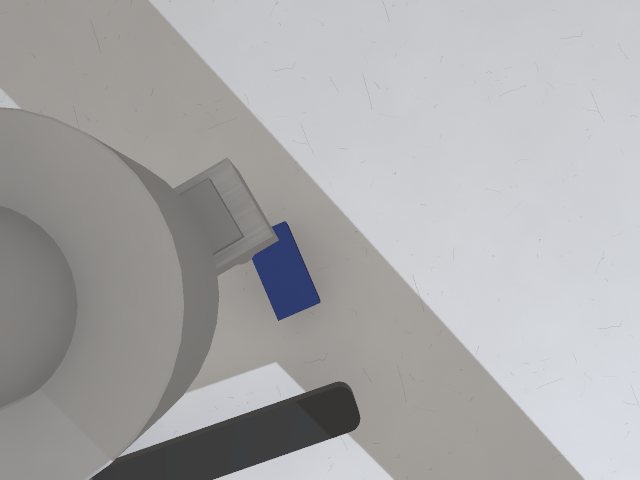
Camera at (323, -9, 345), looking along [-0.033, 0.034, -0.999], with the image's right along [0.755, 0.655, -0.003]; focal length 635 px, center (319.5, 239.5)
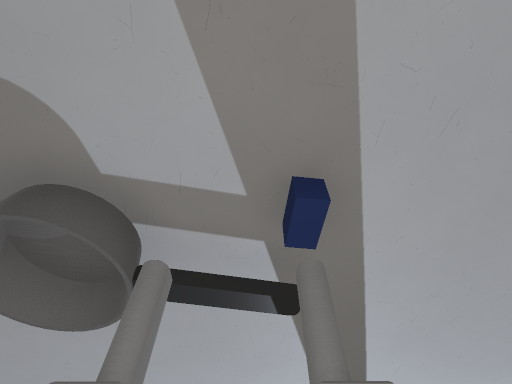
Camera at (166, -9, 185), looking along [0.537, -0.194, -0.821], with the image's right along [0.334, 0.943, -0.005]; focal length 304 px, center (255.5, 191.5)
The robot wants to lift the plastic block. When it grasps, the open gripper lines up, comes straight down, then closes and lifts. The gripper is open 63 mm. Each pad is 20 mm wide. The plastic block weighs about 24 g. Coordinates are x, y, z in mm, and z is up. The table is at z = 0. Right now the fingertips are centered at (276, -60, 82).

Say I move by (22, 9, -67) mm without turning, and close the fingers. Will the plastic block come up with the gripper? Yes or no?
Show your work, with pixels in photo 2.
Open fingertips: (218, 215) and (306, 214)
Their height above the table: 15 mm
Way in: a finger hits the plastic block at (309, 228).
Answer: No
